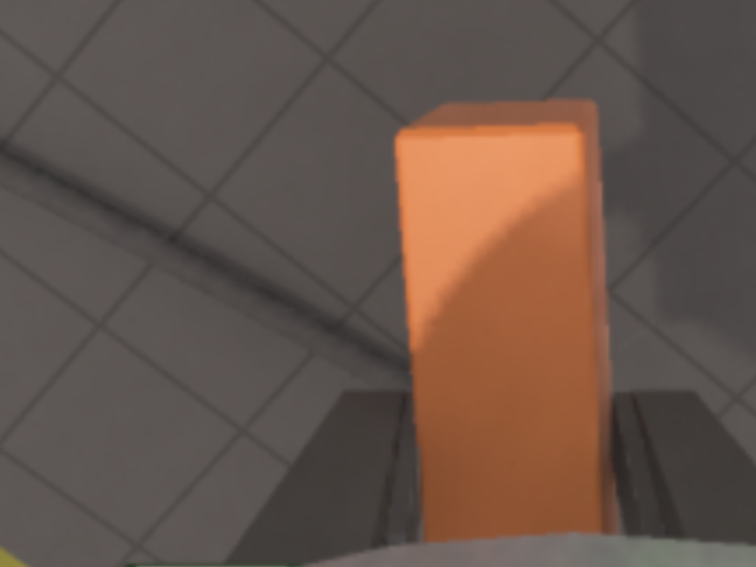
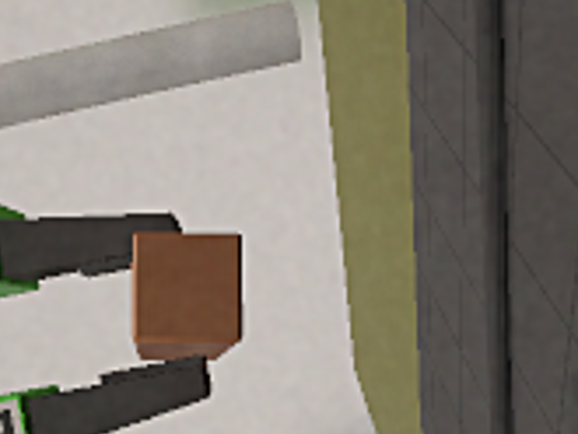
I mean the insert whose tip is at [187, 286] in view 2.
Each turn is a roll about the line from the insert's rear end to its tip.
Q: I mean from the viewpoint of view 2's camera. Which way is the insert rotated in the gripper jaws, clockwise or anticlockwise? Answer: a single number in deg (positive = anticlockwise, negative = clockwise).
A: -11

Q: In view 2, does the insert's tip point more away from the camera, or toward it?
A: toward
